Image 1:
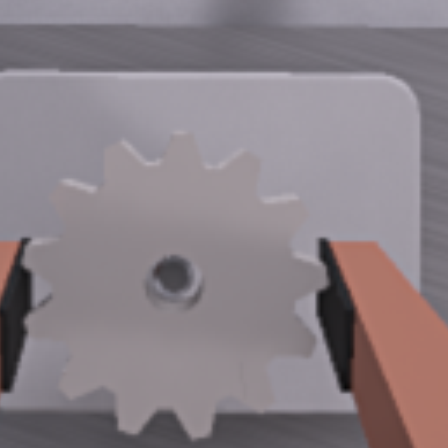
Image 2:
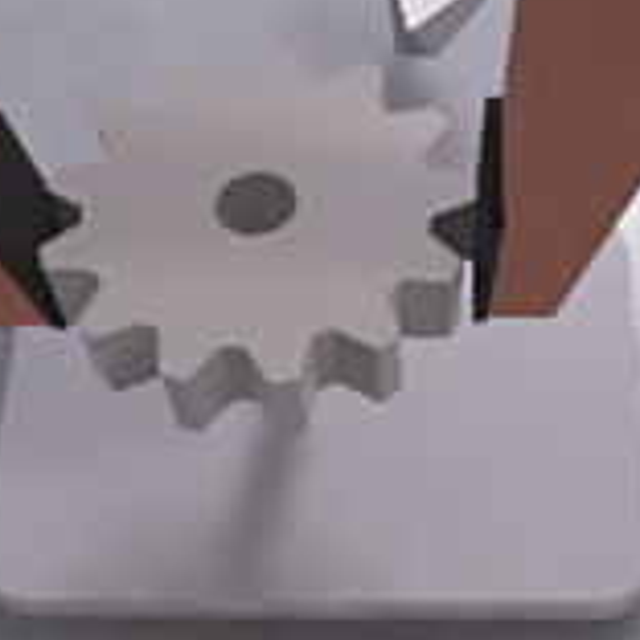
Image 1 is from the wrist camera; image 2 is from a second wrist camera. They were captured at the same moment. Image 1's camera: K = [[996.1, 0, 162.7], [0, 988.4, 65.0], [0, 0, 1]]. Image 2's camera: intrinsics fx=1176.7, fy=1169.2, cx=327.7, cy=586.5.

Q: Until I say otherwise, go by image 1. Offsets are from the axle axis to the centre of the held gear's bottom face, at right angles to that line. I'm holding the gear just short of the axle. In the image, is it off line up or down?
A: up

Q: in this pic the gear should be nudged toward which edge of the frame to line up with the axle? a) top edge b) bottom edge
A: b

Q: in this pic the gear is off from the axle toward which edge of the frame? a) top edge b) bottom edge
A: a
